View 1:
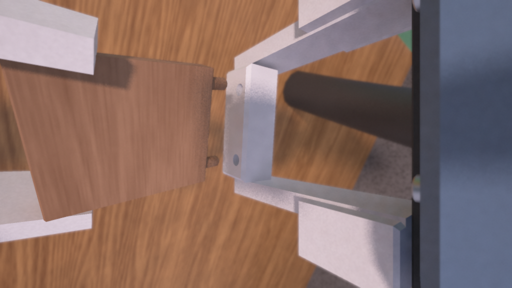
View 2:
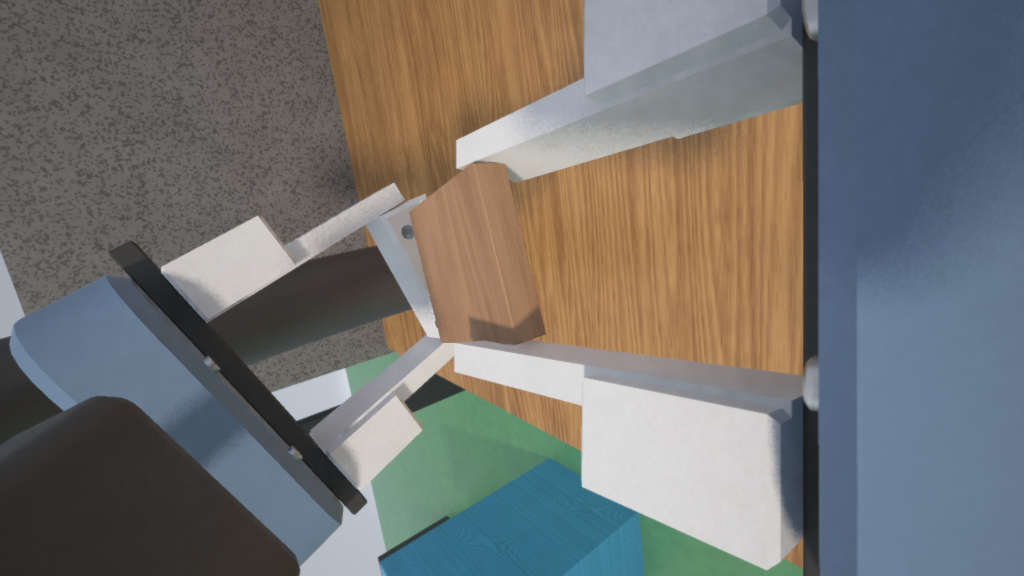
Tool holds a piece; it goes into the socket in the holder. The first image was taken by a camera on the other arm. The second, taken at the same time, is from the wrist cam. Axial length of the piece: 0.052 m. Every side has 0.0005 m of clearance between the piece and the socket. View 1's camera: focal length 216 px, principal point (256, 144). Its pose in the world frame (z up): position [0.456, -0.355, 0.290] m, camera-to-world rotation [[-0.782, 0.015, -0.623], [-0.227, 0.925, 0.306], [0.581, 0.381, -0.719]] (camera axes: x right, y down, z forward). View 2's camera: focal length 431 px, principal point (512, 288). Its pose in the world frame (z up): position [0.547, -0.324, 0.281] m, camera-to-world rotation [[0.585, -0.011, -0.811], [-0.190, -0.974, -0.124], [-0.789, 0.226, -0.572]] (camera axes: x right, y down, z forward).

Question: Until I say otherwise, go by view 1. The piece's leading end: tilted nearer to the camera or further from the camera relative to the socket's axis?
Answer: further

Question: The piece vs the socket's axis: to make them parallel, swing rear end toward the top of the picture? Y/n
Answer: yes

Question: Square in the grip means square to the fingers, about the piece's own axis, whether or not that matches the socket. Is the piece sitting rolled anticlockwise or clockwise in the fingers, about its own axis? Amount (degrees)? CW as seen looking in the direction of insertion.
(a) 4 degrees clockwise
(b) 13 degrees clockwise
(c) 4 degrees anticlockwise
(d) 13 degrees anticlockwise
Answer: d

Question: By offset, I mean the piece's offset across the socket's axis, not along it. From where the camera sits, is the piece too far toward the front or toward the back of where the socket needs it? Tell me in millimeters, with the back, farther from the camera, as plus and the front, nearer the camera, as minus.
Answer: -6.6 mm

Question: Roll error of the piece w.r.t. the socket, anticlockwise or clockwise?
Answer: clockwise

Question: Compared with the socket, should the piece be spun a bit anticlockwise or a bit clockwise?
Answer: anticlockwise
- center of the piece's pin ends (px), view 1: (220, 124)
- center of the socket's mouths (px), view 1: (237, 125)
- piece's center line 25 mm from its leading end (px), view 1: (151, 130)
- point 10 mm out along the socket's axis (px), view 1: (216, 124)
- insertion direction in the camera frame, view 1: [0.81, 0.00, 0.59]
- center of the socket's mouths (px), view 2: (428, 270)
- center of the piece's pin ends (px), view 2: (429, 277)
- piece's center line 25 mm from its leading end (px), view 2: (461, 267)
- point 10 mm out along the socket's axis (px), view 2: (442, 269)
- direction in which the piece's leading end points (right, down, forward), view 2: [-0.52, 0.10, 0.85]
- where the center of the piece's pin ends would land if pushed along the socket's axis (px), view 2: (414, 279)
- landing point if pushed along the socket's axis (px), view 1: (245, 126)

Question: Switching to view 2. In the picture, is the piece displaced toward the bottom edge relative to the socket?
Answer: Yes

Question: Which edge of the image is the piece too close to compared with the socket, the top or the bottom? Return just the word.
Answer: bottom

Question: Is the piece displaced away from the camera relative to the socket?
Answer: No
